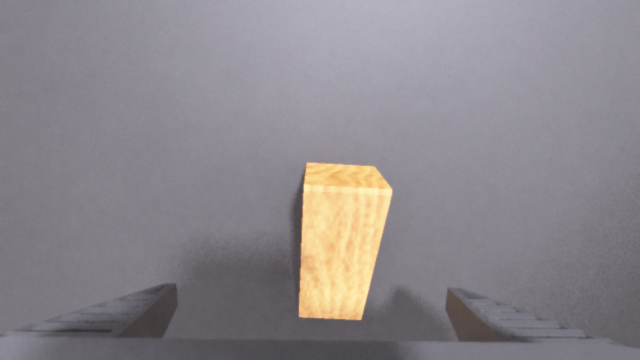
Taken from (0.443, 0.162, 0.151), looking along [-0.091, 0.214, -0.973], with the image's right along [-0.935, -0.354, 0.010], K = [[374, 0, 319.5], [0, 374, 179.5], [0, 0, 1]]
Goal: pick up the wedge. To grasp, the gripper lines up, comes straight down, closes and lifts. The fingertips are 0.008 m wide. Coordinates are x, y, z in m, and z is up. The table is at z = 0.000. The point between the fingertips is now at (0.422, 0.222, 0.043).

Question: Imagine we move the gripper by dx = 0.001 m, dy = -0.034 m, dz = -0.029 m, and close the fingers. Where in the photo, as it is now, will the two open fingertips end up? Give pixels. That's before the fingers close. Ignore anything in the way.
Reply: (227, 177) and (456, 181)

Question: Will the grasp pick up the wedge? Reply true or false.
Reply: true
